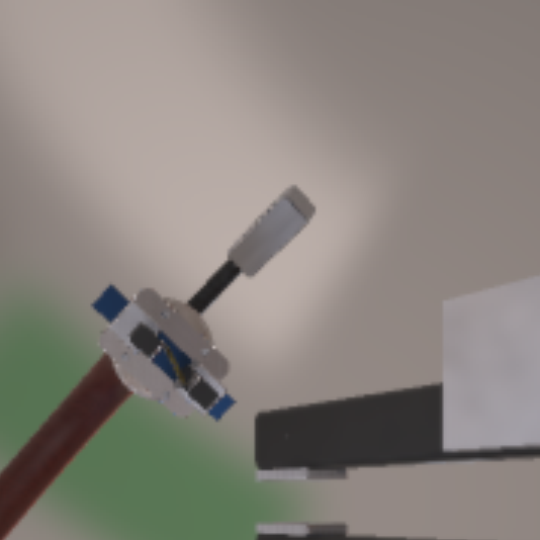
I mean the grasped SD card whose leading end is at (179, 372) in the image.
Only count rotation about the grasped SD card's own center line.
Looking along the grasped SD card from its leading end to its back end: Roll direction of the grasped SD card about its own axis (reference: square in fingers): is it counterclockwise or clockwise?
Clockwise
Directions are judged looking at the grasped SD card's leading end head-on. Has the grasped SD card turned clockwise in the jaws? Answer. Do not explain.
Yes
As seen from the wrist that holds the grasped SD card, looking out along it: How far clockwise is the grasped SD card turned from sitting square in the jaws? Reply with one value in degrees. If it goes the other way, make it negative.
-21
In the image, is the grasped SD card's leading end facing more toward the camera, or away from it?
Toward
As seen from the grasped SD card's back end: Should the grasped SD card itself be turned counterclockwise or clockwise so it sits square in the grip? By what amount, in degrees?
Clockwise, 21°
